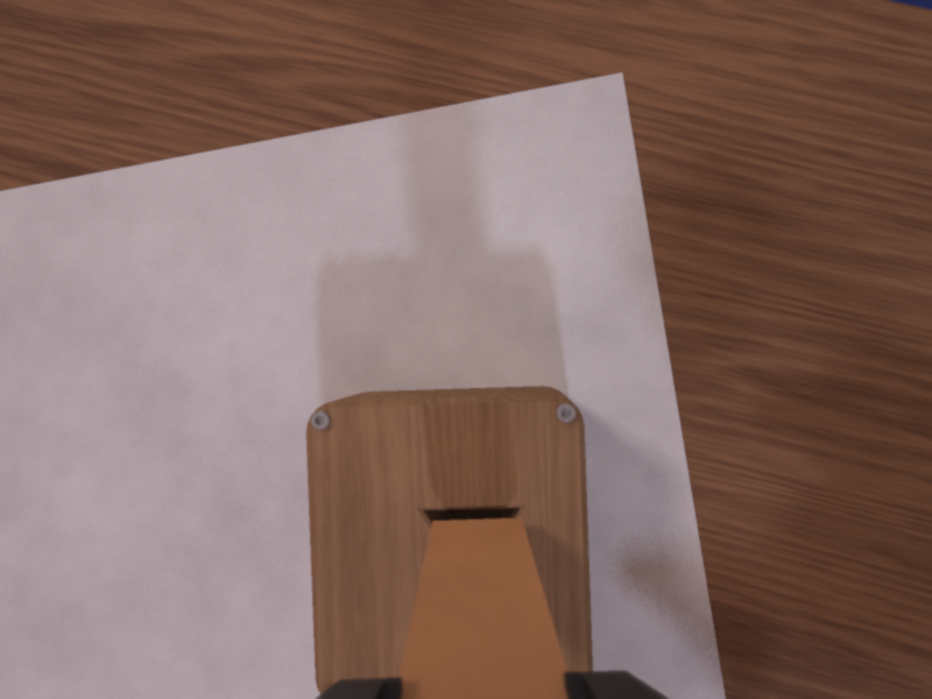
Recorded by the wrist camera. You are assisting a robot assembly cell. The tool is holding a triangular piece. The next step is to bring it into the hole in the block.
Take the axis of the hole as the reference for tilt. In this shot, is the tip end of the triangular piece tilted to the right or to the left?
It's tilted to the left.

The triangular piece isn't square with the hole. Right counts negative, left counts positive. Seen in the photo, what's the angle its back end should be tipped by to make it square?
3°

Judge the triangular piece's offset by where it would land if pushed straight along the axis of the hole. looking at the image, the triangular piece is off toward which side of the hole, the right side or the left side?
the right side

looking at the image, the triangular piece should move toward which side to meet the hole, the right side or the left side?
the left side
